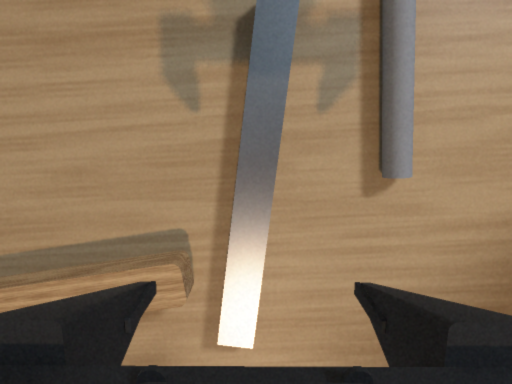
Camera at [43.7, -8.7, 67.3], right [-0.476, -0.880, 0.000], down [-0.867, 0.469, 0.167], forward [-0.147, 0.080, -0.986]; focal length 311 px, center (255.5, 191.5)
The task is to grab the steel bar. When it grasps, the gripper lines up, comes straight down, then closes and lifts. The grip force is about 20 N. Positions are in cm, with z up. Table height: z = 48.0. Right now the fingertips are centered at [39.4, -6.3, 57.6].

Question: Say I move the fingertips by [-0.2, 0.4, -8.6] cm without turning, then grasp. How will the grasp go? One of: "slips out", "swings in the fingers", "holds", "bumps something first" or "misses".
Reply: holds

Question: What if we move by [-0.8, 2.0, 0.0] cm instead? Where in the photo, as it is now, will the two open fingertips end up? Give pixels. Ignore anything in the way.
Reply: [118, 331] and [310, 332]

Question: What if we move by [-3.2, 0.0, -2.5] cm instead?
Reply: [214, 321] and [368, 322]

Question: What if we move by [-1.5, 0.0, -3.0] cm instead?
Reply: [195, 281] and [346, 282]
